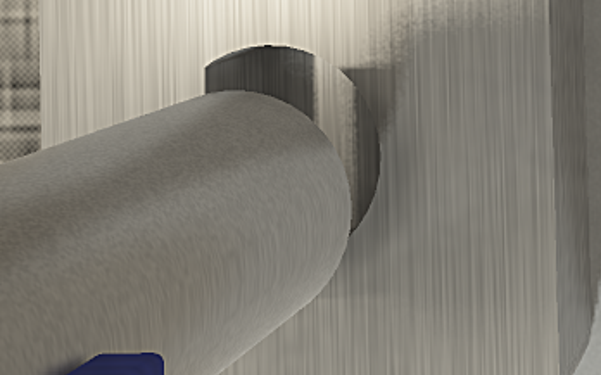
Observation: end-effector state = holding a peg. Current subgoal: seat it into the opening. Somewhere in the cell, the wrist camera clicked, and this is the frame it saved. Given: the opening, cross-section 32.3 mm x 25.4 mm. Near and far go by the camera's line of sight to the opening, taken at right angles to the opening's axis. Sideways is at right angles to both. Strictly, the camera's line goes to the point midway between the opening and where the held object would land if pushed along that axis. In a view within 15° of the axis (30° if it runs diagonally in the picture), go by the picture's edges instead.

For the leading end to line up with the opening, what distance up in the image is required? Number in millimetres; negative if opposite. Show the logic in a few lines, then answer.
Leading end at (234, 210), opening at (269, 157)
Gap along the axis ≈ 8.6 mm
Pushed straight in, it lands at (273, 188)
Its miss has a component of 28.9 px down in the image
Scale that way ≈ 6.97 px/mm
Offset = 28.9 / 6.97 = 4.1 mm
=> 4.1

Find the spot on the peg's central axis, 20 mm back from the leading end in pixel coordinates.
(119, 272)

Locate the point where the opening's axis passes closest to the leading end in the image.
(230, 177)
